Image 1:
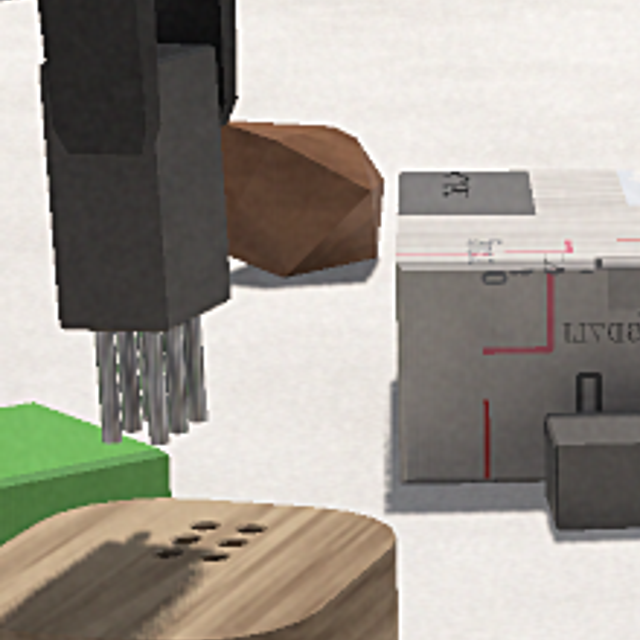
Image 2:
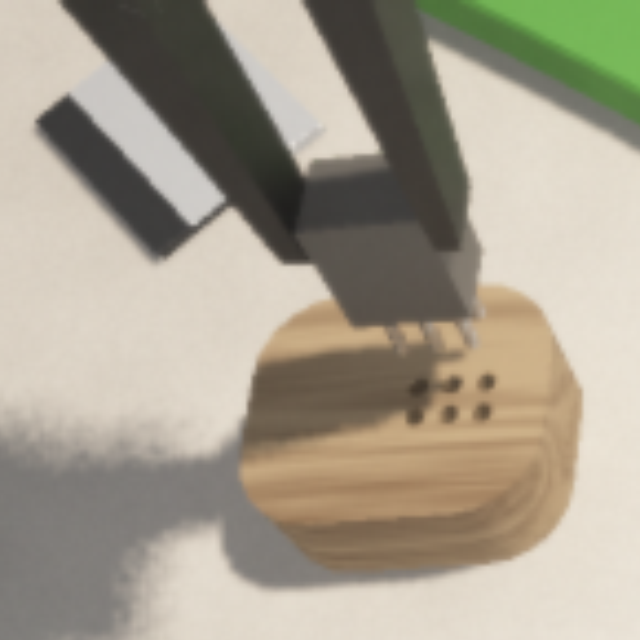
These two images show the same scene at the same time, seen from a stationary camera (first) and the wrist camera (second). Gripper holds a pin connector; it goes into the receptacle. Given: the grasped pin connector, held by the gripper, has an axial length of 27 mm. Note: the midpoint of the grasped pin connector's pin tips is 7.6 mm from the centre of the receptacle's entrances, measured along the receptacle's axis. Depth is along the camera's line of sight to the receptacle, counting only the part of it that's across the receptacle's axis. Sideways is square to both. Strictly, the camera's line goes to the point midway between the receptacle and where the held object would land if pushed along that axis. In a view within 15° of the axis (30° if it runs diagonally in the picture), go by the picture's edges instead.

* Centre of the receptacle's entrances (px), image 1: [209, 540]
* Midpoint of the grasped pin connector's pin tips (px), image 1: [156, 431]
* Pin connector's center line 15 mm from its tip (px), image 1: [140, 223]
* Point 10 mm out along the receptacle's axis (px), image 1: [203, 405]
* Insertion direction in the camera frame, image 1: [-0.02, 0.96, 0.27]
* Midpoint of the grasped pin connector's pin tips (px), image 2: [441, 331]
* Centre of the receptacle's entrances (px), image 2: [449, 398]
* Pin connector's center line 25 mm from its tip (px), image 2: [369, 200]
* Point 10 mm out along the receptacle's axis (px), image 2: [421, 357]
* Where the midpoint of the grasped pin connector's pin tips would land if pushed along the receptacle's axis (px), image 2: [461, 364]
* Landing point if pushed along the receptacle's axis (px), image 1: [160, 533]
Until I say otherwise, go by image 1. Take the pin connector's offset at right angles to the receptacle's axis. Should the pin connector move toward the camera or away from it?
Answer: toward
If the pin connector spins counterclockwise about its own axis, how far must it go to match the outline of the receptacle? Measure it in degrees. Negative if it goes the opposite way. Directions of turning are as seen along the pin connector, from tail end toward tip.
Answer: 0
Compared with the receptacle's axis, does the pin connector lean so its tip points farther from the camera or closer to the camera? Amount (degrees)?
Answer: Closer, 2°
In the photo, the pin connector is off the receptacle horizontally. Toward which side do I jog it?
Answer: The right side
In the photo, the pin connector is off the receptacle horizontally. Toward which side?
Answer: The left side
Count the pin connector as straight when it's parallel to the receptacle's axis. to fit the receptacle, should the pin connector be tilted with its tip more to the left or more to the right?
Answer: left
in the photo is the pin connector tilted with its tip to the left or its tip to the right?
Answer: right
